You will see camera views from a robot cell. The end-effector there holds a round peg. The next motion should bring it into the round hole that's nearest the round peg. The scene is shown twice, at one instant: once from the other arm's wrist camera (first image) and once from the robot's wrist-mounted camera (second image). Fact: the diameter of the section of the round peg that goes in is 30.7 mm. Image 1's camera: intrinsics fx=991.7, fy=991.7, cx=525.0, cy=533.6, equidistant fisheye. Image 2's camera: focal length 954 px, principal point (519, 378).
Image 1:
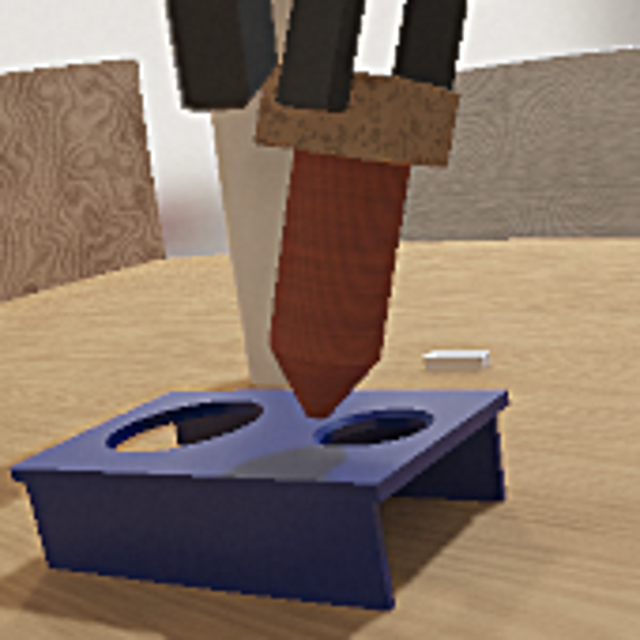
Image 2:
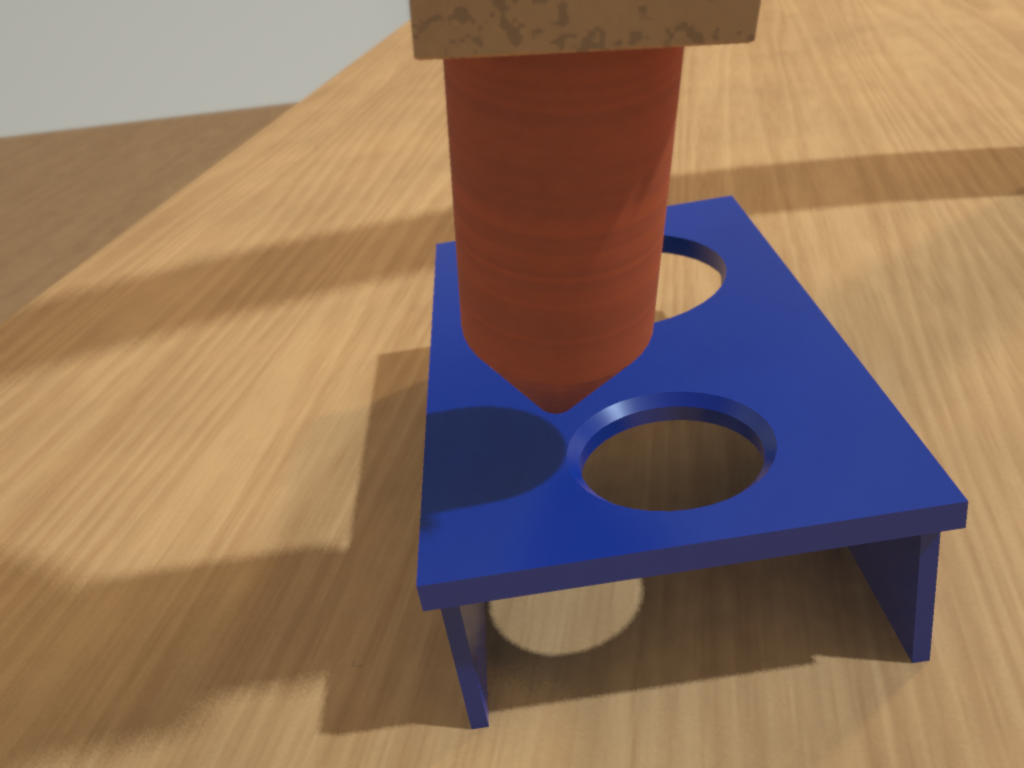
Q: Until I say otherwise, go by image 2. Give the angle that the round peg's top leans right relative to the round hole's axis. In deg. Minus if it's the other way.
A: 8
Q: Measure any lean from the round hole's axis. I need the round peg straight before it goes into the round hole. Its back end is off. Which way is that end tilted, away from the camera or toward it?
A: Toward the camera.
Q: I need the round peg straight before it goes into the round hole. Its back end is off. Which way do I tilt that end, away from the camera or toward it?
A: Away from the camera.
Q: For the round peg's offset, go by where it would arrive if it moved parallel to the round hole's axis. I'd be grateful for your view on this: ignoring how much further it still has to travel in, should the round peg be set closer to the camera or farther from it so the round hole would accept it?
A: closer
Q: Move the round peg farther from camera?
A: No
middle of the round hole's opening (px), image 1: (373, 426)
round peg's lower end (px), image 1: (316, 415)
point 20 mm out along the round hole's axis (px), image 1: (363, 359)
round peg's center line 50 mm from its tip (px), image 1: (341, 233)
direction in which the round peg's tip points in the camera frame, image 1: [-0.18, 0.91, 0.36]
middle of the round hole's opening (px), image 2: (669, 446)
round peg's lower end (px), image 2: (555, 400)
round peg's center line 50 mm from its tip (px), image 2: (560, 140)
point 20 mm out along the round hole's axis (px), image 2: (660, 343)
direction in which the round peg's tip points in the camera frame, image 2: [0.01, 0.73, 0.68]
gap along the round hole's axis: 8.9 mm
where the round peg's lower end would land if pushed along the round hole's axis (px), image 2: (562, 443)
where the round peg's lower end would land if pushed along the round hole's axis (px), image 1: (322, 446)
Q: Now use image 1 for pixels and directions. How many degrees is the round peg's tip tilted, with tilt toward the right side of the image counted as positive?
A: -16°
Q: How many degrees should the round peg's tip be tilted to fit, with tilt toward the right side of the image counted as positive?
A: 16°
